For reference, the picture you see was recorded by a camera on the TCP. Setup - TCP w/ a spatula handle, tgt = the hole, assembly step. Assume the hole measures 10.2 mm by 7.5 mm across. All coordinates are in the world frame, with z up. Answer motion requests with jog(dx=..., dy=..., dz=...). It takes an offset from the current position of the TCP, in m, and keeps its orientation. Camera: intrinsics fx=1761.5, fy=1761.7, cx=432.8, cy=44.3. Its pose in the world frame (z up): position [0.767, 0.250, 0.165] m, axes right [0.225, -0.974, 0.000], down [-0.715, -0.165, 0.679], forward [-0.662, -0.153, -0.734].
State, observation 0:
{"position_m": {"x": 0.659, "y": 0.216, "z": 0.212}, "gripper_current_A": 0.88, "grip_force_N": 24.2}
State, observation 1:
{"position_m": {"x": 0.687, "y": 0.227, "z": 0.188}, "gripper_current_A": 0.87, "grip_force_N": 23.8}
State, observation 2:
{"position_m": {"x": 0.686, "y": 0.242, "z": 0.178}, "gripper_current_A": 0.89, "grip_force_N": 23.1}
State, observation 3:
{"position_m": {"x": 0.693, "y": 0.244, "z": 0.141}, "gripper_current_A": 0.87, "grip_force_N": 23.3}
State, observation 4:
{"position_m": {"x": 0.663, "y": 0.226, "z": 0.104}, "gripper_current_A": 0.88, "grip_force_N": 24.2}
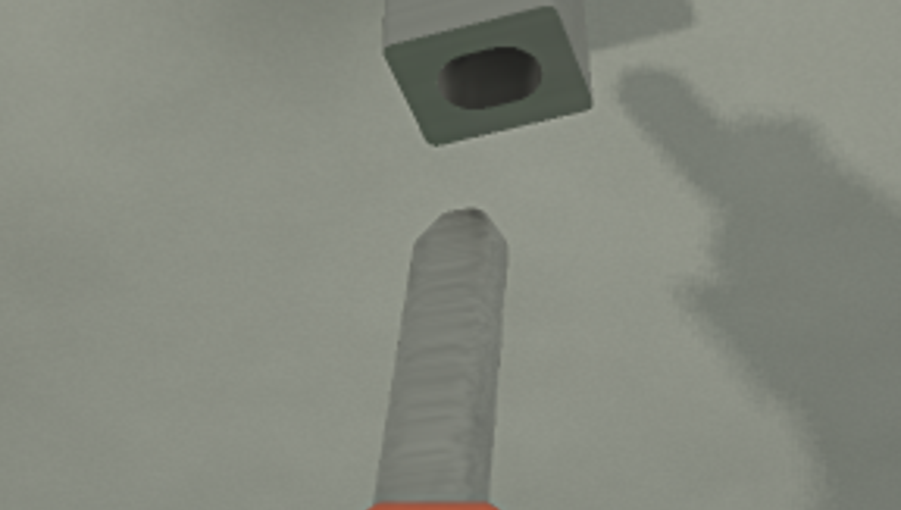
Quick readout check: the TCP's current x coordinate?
0.663
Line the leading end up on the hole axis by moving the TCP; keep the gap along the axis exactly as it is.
jog(dx=0.002, dy=-0.002, dz=0.000)
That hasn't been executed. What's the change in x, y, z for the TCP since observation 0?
{"x": 0.004, "y": 0.010, "z": -0.108}
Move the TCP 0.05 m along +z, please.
jog(dx=0.000, dy=0.000, dz=0.050)
